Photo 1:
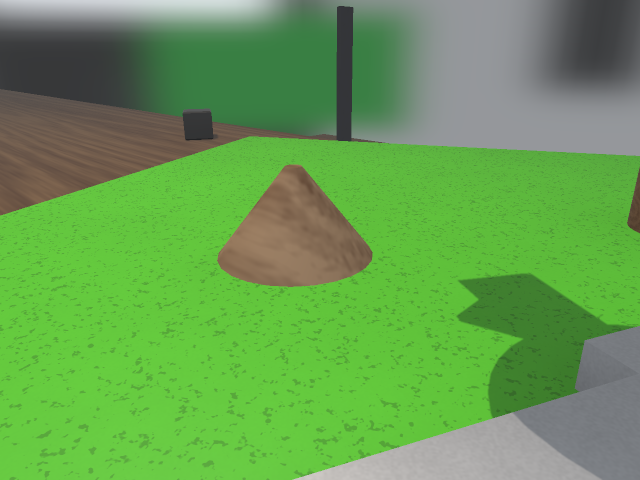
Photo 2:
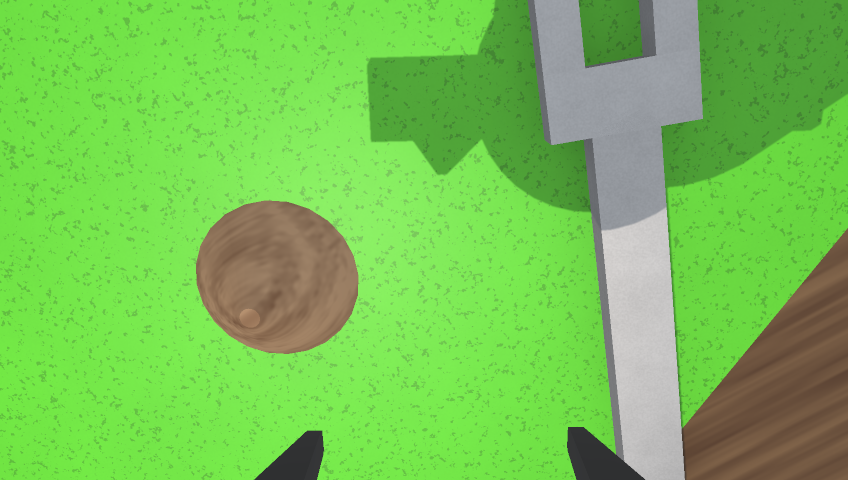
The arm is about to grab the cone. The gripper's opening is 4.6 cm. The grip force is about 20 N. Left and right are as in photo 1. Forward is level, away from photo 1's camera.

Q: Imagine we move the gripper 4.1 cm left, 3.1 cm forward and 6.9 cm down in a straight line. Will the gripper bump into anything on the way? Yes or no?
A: No
